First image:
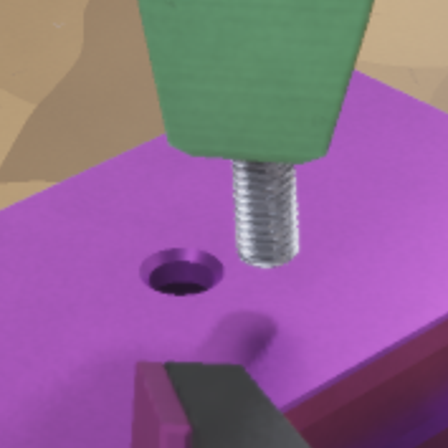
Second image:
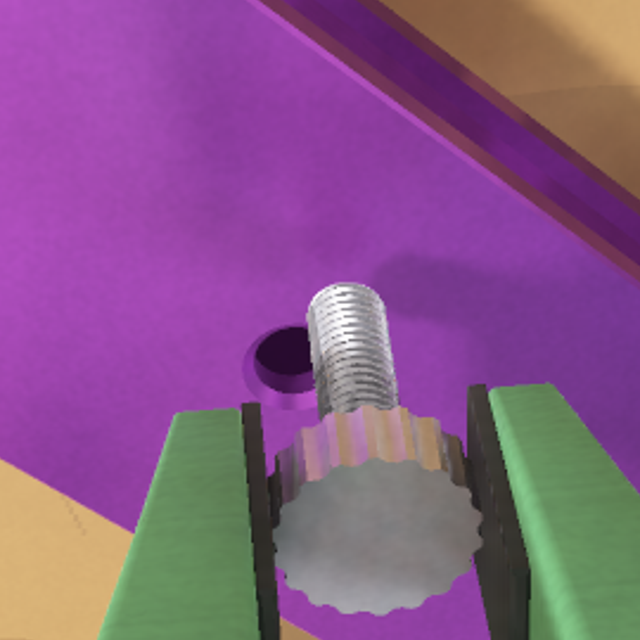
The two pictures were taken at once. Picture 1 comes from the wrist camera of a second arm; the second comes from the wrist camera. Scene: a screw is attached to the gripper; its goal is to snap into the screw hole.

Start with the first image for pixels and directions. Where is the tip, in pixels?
(267, 252)
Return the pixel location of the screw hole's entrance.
(181, 271)
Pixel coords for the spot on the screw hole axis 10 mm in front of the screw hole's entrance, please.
(180, 186)
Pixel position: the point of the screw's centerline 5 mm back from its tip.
(265, 208)
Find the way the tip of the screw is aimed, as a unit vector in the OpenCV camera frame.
[0.11, 0.85, 0.51]
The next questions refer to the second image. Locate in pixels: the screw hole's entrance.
(295, 367)
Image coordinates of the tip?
(345, 311)
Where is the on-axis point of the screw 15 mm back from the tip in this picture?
(363, 438)
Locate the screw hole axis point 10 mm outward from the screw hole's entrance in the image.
(304, 444)
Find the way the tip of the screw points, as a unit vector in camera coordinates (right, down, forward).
[-0.10, -0.66, 0.74]
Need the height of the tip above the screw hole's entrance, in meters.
0.0052
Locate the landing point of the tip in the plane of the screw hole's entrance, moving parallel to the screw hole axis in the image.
(339, 273)
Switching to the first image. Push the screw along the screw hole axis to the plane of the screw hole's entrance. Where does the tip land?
(267, 297)
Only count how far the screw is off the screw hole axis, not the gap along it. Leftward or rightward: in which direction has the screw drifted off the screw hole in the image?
Rightward
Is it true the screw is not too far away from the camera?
Yes
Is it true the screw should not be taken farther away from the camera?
No
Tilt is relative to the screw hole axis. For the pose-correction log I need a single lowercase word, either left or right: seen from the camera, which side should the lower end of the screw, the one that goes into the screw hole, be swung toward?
left
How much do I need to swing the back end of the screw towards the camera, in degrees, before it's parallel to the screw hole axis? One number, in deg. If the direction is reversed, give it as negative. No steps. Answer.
0.3
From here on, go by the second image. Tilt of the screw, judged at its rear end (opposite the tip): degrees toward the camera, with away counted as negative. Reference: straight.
-2.5°
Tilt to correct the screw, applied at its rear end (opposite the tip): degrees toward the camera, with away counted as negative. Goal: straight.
2.5°
